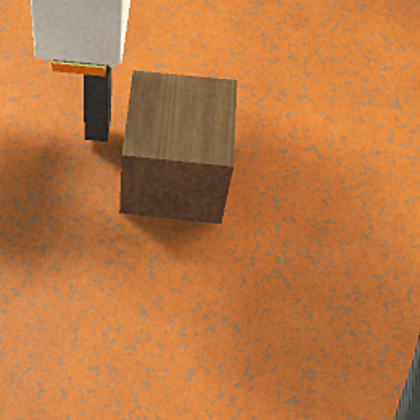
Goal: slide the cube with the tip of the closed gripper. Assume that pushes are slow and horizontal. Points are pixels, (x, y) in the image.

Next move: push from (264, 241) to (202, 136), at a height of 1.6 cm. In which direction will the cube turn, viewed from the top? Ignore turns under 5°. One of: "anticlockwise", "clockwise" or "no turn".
anticlockwise
